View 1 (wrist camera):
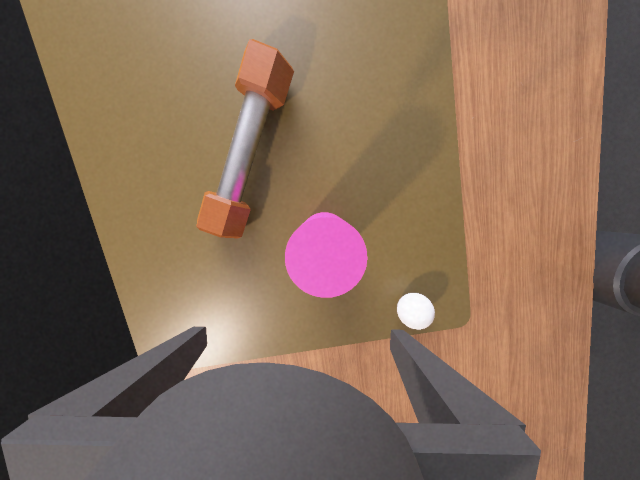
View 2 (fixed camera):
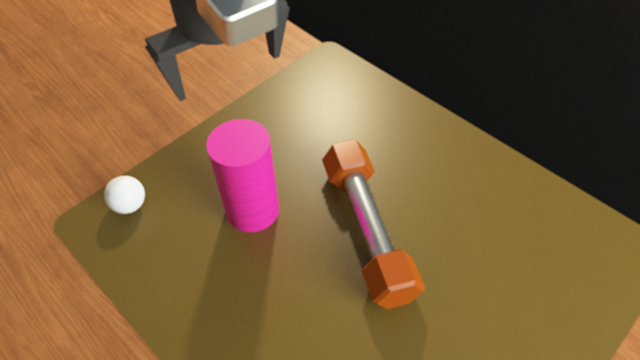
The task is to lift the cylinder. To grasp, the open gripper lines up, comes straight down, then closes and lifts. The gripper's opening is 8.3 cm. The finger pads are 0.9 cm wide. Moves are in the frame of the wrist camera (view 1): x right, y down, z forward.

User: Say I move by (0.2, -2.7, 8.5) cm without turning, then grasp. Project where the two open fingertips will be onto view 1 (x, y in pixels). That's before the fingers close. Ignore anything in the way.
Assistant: (261, 259) and (360, 261)

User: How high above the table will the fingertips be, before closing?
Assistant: 7.0 cm

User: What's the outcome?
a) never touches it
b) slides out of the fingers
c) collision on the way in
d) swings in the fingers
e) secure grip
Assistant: e

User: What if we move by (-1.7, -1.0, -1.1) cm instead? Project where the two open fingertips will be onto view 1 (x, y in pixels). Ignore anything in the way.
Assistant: (150, 323) and (358, 326)

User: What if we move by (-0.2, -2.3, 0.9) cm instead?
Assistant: (211, 280) and (379, 283)

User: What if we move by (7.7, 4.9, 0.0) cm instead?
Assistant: (377, 444) and (561, 448)

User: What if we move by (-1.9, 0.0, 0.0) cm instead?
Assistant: (164, 335) and (348, 338)
